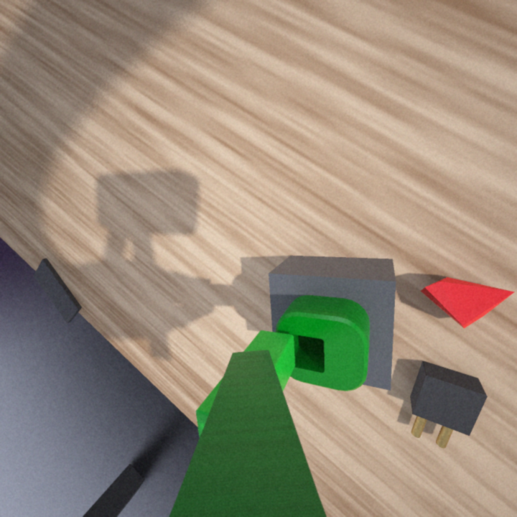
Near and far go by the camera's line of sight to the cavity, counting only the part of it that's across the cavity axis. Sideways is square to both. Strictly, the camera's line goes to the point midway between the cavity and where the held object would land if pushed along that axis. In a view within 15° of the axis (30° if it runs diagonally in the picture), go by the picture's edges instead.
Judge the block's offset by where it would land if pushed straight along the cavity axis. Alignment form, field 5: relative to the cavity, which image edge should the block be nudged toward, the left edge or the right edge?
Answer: Right edge
